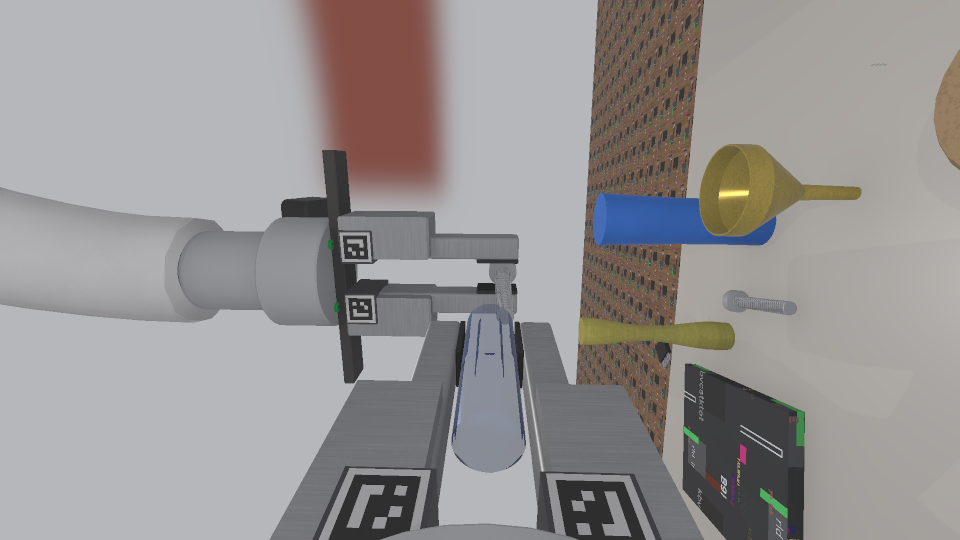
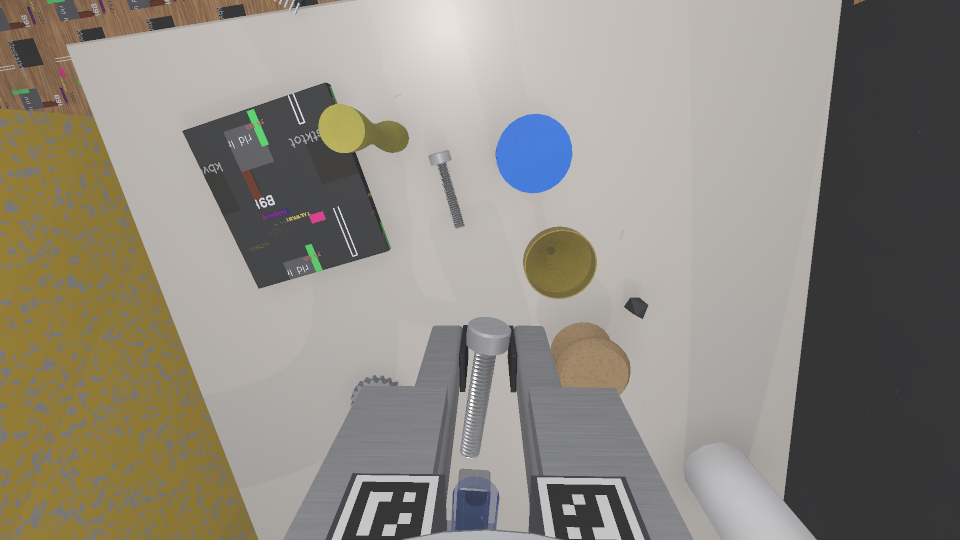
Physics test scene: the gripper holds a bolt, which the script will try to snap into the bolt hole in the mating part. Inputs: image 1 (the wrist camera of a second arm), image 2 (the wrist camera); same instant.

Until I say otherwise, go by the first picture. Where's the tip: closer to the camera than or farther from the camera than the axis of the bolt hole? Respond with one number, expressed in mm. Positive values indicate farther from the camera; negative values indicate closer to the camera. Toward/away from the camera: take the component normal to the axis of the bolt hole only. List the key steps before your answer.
The first picture: tip at (505,317), bolt hole at (489,324)
The second picture: tip at (469,451), bolt hole at (475,495)
Let g be the gap along the axis, d the offset away from the first picture's camera, and s the offset to the right in the first picture
s ≈ 6.4 mm
In the first picture it looks 3.4 mm out along the axis: 0.45 g - 0.89 d + 0.04 s = 3.4
In the second picture it looks 14.5 mm out along the axis: 0.66 g + 0.01 d + 0.75 s = 14.5
Solving: g = 14.6 mm, d = 3.9 mm
So: 3.9
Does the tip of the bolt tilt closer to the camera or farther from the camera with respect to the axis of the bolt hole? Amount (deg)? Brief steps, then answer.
Tip at (505,317)
50 mm back along its center line: (502,271)
If it were straight, that would be at (502,277)
The difference has a component of 6.3 px closer to the camera
At about 1.71 px/mm, that's 6.3 / 1.71 = 3.7 mm
Its tail end leans asin(3.7 / 50) = 4° that way, so its tip points farther from the camera
So: Farther, 4°
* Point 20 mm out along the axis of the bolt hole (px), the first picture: (490,304)
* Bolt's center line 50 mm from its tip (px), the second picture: (487,338)
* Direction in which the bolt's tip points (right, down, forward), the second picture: [-0.14, 0.94, 0.31]
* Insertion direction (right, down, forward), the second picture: [-0.06, 0.95, 0.31]
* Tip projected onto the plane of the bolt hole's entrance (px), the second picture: (467,480)
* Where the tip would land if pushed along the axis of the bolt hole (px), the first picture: (506,333)
